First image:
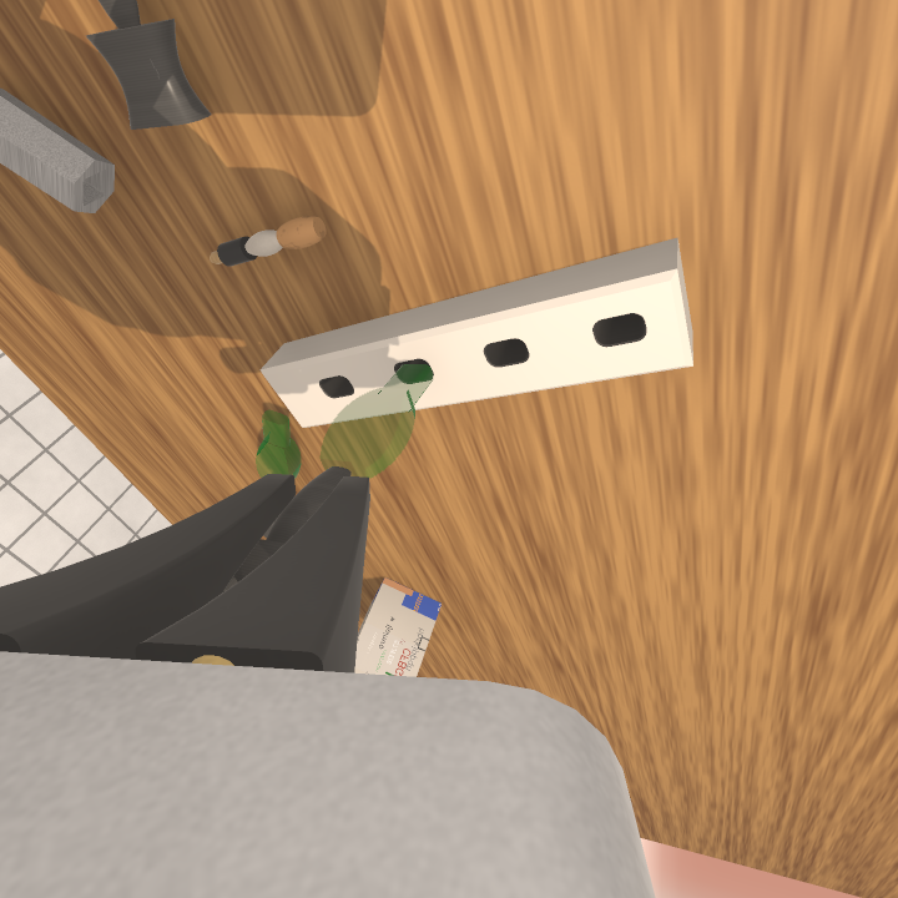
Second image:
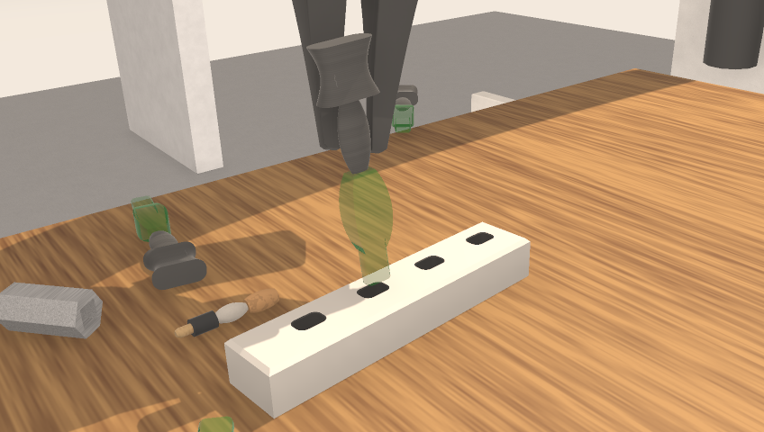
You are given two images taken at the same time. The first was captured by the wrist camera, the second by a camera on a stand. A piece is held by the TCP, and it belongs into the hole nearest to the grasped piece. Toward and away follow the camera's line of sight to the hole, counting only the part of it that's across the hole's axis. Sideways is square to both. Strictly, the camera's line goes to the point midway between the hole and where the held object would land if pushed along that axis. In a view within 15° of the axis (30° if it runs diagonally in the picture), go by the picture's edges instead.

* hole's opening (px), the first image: (413, 371)
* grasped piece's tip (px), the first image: (417, 372)
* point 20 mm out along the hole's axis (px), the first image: (390, 412)
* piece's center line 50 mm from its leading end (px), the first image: (331, 481)
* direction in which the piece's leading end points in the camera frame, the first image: [0.38, -0.63, 0.67]
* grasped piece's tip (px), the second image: (376, 279)
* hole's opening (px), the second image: (373, 289)
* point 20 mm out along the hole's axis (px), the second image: (371, 244)
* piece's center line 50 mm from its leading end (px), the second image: (358, 161)
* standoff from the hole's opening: 3 mm
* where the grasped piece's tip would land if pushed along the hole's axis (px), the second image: (377, 285)
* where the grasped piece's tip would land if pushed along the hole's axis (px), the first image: (420, 366)
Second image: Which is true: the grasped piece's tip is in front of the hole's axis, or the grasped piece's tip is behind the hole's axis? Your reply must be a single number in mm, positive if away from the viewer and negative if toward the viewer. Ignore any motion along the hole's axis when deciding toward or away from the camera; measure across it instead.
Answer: 3
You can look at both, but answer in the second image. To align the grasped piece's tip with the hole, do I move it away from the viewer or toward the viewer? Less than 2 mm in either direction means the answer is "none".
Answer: toward
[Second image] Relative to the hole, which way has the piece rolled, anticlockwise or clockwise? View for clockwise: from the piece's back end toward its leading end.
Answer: clockwise
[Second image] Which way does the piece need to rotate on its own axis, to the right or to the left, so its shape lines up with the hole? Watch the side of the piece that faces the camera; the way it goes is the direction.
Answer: right
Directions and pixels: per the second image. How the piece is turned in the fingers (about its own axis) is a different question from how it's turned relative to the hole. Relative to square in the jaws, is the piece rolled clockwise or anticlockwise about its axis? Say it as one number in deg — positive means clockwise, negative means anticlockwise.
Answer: -12.6
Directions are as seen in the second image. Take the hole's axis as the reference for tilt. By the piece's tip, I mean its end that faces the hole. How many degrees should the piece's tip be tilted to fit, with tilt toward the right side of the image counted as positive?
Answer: -5.8°
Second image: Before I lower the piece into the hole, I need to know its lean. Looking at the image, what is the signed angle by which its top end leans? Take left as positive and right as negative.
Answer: 5.8°
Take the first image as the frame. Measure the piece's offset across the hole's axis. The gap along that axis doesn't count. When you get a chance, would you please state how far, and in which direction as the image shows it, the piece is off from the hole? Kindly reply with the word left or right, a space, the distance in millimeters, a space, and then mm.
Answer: right 1 mm
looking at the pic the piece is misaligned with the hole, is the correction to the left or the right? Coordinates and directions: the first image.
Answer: to the left
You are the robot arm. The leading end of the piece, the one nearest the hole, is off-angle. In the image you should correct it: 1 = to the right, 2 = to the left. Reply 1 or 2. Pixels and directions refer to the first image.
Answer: 2
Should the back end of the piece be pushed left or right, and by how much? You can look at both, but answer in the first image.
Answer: Right, 5.8°
